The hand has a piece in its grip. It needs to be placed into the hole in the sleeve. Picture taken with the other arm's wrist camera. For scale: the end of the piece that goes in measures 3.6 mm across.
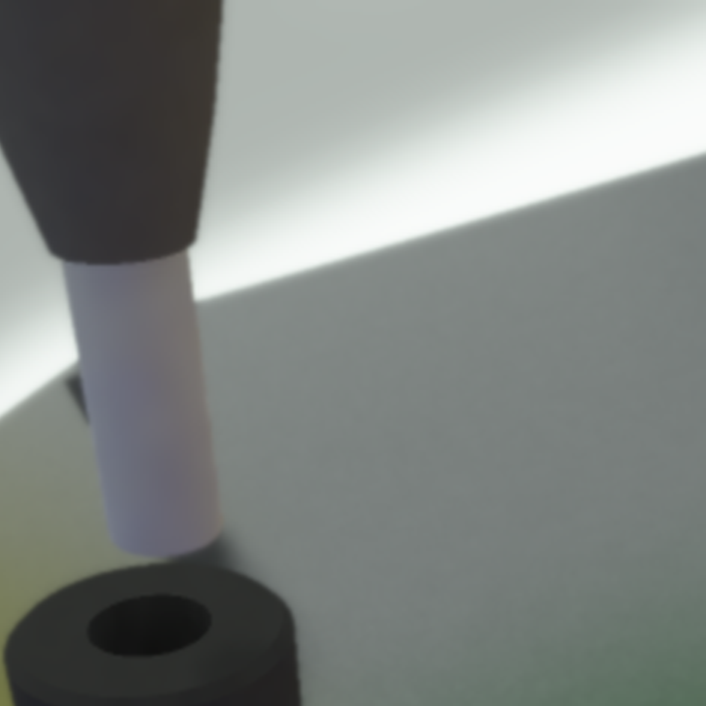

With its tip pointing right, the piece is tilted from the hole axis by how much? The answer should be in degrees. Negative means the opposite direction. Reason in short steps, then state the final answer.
Tip at [167, 532]
10 mm back along its center line: [118, 214]
If it were straight, that would be at [123, 214]
The difference has a component of 4.7 px left
At about 35.93 px/mm, that's 4.7 / 35.93 = 0.1 mm
Its tail end leans asin(0.1 / 10) = 1° that way, so its tip points right
=> 1
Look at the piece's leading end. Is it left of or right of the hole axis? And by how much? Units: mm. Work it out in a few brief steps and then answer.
Tip at [167, 532], hole at [149, 624]
Gap along the axis ≈ 3.6 mm
Pushed straight in, it lands at [180, 628]
Its miss has a component of 29.7 px right
Scale that way ≈ 30.3 px/mm
Offset = 29.7 / 30.3 = 1.0 mm
=> 1.0 mm right
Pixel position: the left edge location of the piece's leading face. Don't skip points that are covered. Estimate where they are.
[109, 539]
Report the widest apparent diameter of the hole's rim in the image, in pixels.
125
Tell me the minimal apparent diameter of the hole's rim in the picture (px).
61
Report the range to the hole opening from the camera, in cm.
5.0 cm
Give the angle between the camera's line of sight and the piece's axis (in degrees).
64
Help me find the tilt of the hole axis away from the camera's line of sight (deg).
61
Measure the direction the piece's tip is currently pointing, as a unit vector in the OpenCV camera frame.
[0.02, 0.83, 0.56]
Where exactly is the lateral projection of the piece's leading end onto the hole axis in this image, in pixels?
[135, 529]
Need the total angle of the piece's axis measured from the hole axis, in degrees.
1
